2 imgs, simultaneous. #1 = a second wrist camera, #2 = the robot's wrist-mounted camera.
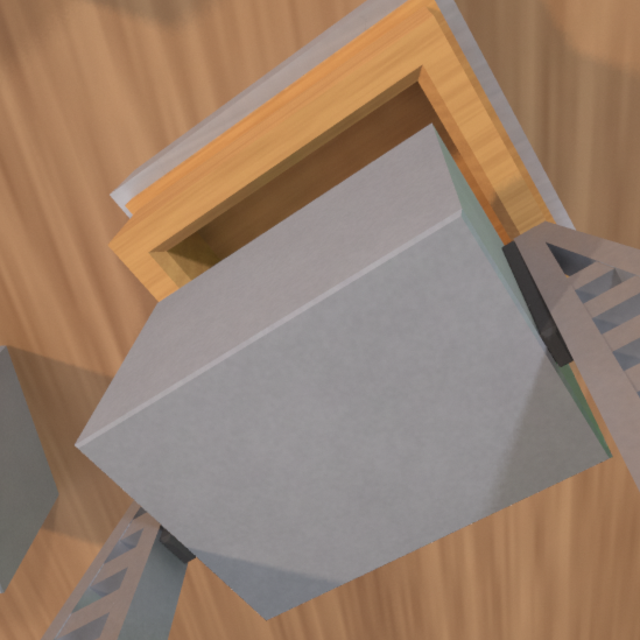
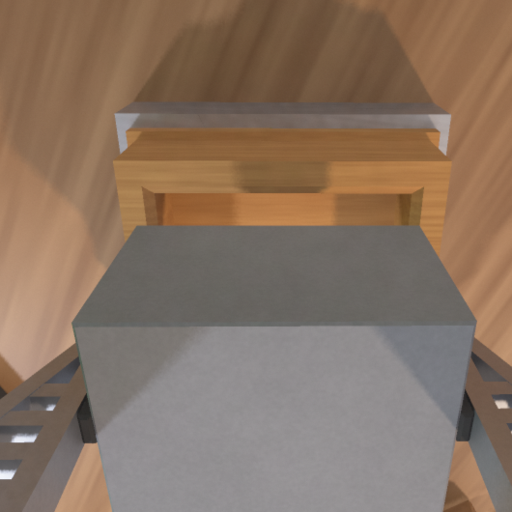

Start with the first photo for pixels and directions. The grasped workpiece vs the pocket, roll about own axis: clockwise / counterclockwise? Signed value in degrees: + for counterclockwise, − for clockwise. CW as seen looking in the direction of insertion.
0

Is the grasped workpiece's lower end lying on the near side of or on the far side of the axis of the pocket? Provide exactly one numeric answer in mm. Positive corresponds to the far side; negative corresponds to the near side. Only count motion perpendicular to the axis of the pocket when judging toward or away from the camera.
+0.4

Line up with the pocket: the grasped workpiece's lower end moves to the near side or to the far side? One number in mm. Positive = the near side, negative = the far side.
+0.4

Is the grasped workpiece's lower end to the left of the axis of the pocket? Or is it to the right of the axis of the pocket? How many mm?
right, 1.3 mm

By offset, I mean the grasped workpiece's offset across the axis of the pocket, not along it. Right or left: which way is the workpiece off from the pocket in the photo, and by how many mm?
Right, 1.3 mm
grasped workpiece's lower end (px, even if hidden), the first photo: (352, 307)
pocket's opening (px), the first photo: (347, 262)
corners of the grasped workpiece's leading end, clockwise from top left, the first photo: (162, 302), (430, 126), (540, 311), (292, 447)
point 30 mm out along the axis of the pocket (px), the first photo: (342, 341)
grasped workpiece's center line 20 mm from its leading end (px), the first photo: (350, 371)
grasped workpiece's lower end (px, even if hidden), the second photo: (279, 313)
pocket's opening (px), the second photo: (284, 282)
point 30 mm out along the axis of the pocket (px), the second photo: (283, 350)
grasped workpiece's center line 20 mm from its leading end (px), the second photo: (278, 367)
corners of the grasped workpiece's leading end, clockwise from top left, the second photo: (139, 227), (416, 226), (398, 386), (161, 387)
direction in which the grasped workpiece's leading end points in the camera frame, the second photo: [-0.02, -0.51, 0.86]
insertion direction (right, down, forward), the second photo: [-0.02, -0.51, 0.86]
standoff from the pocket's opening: 17.4 mm
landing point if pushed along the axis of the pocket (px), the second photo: (280, 277)
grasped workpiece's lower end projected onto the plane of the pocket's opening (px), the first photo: (354, 265)

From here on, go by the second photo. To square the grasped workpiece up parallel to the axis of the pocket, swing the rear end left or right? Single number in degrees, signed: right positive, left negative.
0
